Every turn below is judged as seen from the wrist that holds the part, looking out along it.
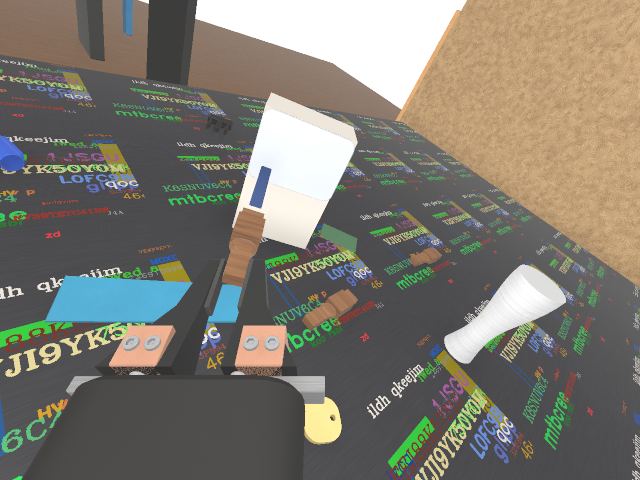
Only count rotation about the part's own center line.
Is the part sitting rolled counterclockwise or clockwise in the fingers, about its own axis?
clockwise
